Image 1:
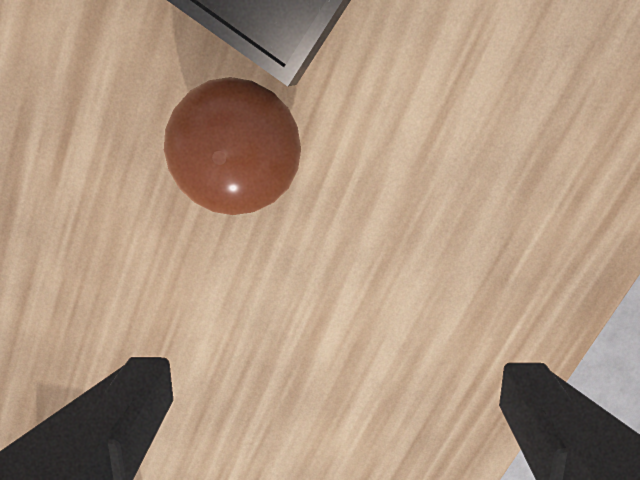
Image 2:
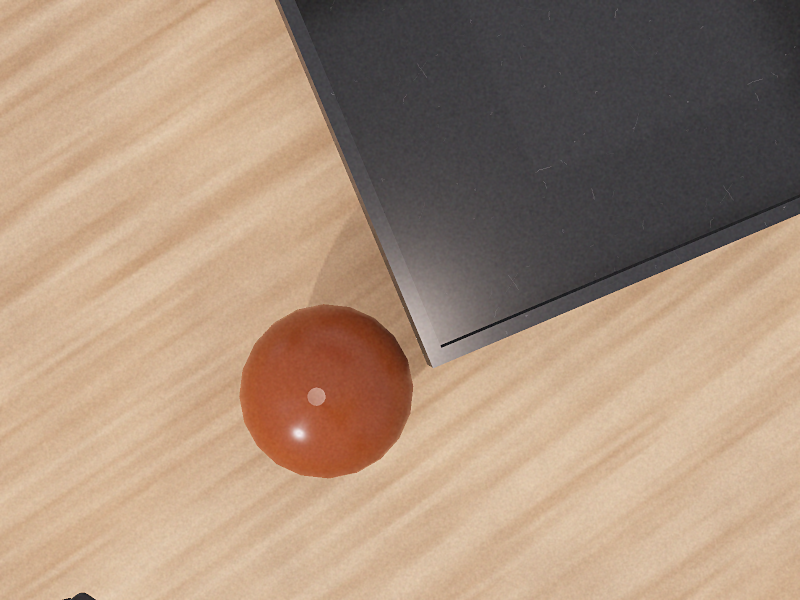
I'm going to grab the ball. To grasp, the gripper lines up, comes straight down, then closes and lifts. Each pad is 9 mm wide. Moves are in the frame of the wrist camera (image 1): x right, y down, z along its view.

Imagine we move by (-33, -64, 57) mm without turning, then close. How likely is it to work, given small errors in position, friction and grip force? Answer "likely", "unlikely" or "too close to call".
too close to call

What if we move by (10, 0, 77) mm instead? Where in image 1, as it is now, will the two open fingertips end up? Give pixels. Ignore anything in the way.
(256, 324) and (453, 326)

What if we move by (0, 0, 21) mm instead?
(195, 358) and (472, 362)
